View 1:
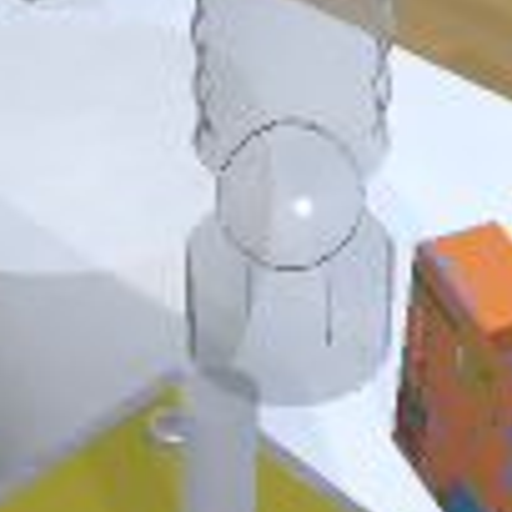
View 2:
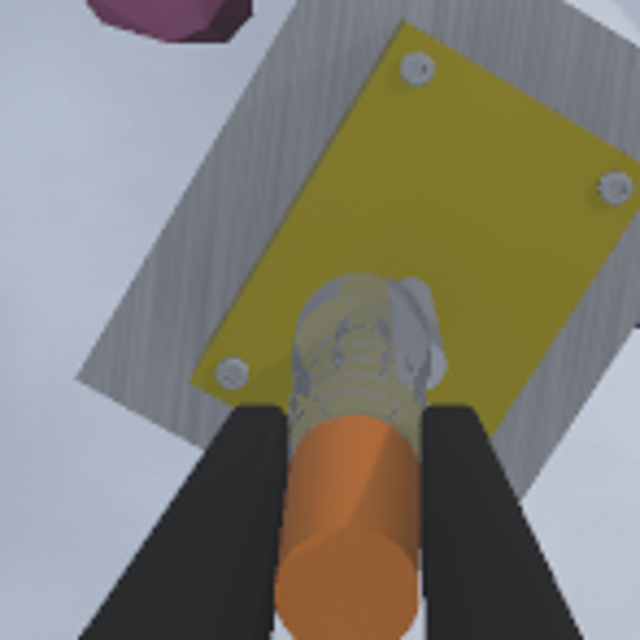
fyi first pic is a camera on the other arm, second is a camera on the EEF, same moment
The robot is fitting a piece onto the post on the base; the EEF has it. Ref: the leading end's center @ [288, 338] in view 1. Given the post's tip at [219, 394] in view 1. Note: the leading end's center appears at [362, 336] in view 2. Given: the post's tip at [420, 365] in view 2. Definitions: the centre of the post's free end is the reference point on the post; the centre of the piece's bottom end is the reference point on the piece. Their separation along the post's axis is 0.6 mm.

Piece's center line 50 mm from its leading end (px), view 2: [353, 490]
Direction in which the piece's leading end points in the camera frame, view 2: [0.00, -0.22, 0.98]
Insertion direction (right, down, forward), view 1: [-0.01, 0.74, 0.67]
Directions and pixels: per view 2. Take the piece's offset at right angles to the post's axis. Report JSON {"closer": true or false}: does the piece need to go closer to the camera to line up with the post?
{"closer": false}
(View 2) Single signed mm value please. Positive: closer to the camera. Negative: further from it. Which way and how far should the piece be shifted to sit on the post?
-5
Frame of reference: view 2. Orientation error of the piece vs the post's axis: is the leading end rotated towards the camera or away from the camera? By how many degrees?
Towards, 2 degrees
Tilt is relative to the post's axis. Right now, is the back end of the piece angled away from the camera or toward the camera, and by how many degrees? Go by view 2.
Away from the camera, 2 degrees
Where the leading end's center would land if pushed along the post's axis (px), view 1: [288, 343]
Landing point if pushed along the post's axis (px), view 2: [362, 335]
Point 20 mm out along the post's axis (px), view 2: [427, 412]
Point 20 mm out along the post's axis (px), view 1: [225, 220]
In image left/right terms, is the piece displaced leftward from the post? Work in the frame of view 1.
No
